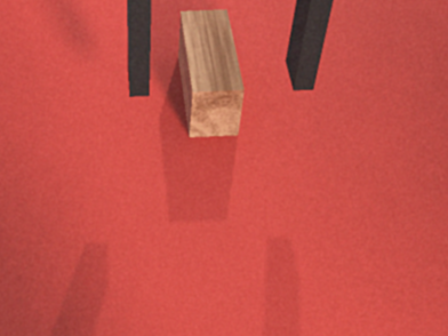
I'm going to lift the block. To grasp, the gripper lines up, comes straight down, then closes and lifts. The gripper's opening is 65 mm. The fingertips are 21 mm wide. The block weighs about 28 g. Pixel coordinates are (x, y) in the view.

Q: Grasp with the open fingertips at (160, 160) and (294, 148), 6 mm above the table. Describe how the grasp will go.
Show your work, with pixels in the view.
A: Way in: clear.
Between the pads: nothing. They close 8 mm to the side of it.
Answer: The fingers miss it, and close on air.
